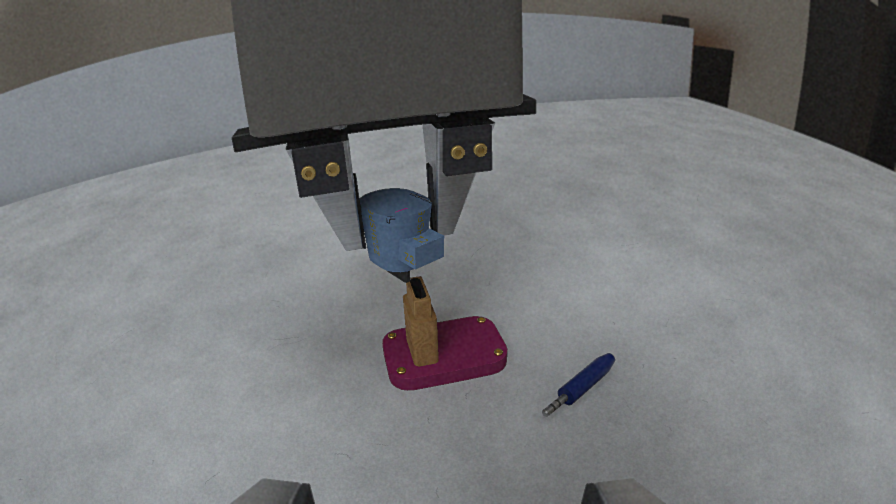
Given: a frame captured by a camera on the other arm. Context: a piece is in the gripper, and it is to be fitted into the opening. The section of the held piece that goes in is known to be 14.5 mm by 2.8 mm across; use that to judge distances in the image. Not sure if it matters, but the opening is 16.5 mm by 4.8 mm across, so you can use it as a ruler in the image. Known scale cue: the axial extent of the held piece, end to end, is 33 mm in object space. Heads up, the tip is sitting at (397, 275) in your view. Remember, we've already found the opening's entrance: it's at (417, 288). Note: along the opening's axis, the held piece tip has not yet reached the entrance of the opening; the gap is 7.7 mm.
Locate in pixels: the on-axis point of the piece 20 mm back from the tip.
(395, 231)

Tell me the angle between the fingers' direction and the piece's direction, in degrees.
3°

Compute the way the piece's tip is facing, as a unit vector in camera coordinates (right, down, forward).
[-0.01, 0.88, 0.48]

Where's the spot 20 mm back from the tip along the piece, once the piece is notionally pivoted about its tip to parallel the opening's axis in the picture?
(394, 231)

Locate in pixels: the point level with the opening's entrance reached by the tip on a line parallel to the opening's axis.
(399, 291)

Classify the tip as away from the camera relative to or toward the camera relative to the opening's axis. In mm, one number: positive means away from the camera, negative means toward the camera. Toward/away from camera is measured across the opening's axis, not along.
-2

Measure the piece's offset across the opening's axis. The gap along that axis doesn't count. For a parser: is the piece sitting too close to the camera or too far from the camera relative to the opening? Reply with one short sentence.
It is too close to the camera.

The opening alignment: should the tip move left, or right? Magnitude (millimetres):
right, 8 mm

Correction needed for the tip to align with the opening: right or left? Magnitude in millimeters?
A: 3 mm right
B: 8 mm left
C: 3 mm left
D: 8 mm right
D

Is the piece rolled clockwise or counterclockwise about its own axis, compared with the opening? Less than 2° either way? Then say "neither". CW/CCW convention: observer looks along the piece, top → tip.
counterclockwise

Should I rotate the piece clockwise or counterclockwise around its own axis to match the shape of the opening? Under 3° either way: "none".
clockwise

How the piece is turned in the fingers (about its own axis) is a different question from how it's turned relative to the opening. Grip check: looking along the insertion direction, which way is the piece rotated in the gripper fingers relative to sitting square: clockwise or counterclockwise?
Counterclockwise

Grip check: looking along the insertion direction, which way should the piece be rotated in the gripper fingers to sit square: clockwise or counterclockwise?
Clockwise

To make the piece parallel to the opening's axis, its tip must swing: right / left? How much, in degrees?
right, 2°

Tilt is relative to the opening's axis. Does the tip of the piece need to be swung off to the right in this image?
Yes.
